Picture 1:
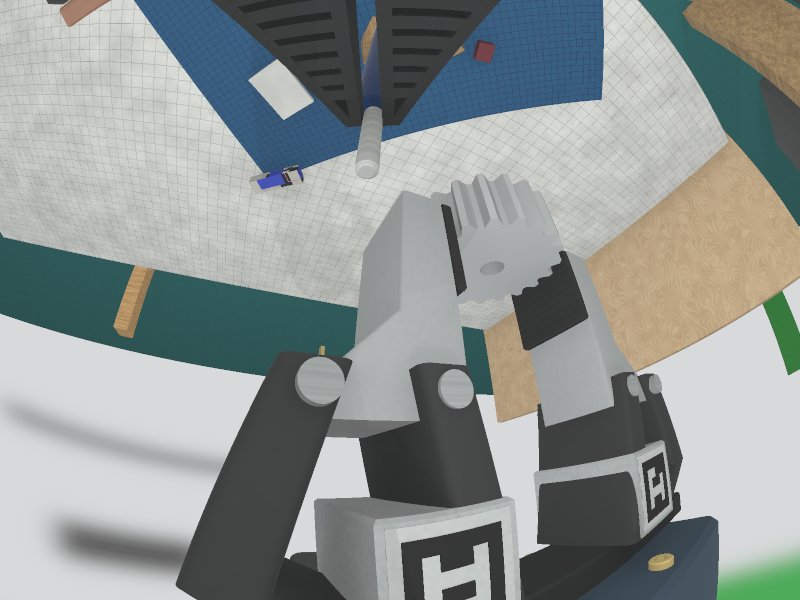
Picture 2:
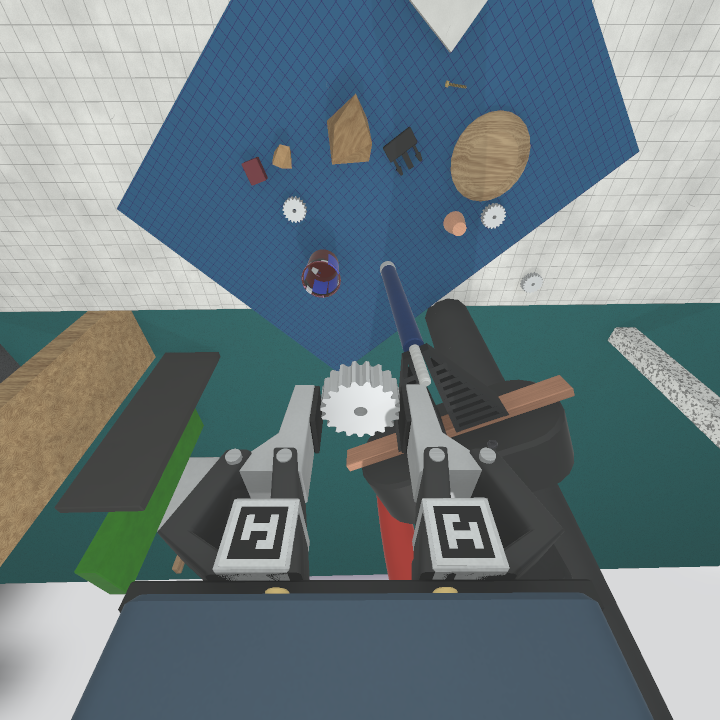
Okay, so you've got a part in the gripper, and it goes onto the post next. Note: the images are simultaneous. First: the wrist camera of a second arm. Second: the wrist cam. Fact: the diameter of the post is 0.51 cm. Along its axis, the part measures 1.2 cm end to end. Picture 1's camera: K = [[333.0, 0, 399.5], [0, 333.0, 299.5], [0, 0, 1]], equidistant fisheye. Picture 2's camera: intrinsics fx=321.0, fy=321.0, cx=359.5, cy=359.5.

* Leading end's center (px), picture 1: (481, 225)
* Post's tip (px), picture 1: (366, 172)
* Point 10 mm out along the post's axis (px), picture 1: (362, 205)
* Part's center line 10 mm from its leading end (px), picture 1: (490, 260)
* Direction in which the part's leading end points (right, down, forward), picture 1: [-0.06, -0.87, 0.48]
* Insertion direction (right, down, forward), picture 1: [0.00, -0.86, 0.50]
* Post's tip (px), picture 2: (425, 383)
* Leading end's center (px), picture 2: (360, 390)
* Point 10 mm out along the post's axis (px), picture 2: (431, 400)
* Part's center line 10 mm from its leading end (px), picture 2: (360, 407)
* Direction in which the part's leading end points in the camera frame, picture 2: [0.00, -0.63, 0.78]
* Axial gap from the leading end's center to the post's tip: 2.6 mm
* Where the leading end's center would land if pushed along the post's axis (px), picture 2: (360, 385)
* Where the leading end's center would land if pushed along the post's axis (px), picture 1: (479, 217)

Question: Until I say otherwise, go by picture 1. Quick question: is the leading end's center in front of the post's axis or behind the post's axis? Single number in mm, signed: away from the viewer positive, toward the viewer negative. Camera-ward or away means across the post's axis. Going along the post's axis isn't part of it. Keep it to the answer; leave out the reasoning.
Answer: 15.9

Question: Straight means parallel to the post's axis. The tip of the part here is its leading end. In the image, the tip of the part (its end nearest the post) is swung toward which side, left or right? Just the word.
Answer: left

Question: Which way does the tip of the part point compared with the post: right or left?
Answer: Left

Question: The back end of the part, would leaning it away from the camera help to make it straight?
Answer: No

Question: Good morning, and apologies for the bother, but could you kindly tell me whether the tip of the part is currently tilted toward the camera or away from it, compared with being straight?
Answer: Toward

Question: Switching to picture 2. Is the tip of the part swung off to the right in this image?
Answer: Yes.

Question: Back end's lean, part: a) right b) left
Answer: b
